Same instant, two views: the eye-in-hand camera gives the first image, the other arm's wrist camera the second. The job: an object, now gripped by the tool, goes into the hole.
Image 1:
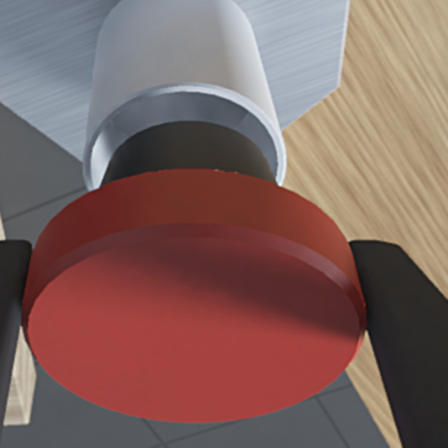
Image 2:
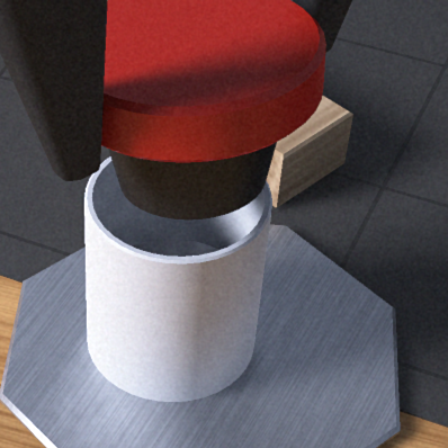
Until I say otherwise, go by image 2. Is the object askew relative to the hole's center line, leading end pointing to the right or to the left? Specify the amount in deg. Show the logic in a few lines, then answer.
Leading end at (192, 177)
20 mm back along its center line: (190, 65)
If it were straight, that would be at (199, 74)
The difference has a component of 9.0 px to the left
At about 6.6 px/mm, that's 9.0 / 6.6 = 1.4 mm
Its rear end leans asin(1.4 / 20) = 4° that way, so its leading end points to the right
Answer: Right, 4°

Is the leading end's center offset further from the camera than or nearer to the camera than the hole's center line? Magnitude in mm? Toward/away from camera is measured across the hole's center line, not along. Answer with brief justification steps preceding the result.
Image 2: leading end at (192, 177), hole at (178, 196)
Image 1: leading end at (188, 180), hole at (184, 169)
Let g be the gap along the axis, d the offset away from image 2's camera, and s the offset to the right in image 2
s ≈ 2.2 mm
In image 2 it looks 3.2 mm out along the axis: 0.75 g + 0.66 d = 3.2
In image 1 it looks 0.4 mm across the axis (right is positive): -0.73 d - 0.69 s = 0.4
Solving: g = 6.6 mm, d = -2.6 mm
Answer: Nearer, 2.6 mm

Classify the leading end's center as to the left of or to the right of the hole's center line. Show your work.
Leading end at (192, 177), hole at (178, 196)
Gap along the axis ≈ 6.6 mm
Pushed straight in, it lands at (190, 207)
Its miss has a component of 13.0 px to the right
Scale that way ≈ 5.97 px/mm
Offset = 13.0 / 5.97 = 2.2 mm
Answer: Right

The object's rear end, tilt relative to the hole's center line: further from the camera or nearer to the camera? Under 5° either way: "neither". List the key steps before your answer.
Leading end at (192, 177)
20 mm back along its center line: (190, 65)
If it were straight, that would be at (199, 74)
The difference has a component of 9.6 px further from the camera
At about 4.02 px/mm, that's 9.6 / 4.02 = 2.4 mm
Its rear end leans asin(2.4 / 20) = 7° that way, so its leading end points nearer to the camera
Answer: Further
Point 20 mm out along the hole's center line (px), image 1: (191, 271)
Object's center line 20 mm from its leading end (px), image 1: (191, 308)
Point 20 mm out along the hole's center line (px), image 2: (183, 98)
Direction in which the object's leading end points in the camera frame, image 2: [0.08, 0.71, 0.70]
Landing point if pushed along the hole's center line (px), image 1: (185, 151)

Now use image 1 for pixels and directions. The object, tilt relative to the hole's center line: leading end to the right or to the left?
Right

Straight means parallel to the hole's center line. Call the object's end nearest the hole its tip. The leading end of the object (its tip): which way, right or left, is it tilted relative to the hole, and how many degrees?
Right, 2°
